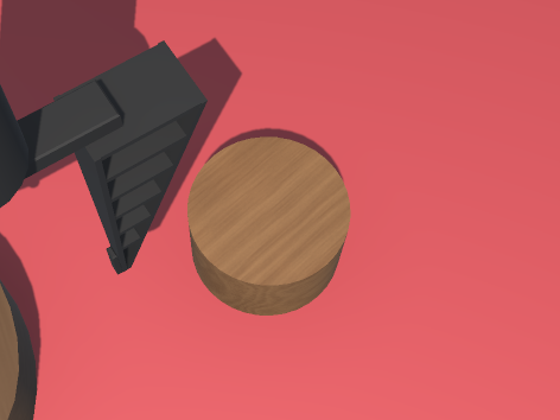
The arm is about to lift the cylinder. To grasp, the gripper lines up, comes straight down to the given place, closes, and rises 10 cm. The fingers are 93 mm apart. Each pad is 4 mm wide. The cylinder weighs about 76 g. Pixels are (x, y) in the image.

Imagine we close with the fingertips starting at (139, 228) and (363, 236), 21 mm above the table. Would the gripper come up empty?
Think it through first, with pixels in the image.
Way in: clear.
The fingers overlap it by 17 mm from their tips.
Width at the pads: 64 mm
Once gripped, the pads press on it head-on.
Weight: about 76 g
Center of mass: (267, 227), 4 mm horizontally from the middle of where it's gripped
The pads can hold that.
Answer: No
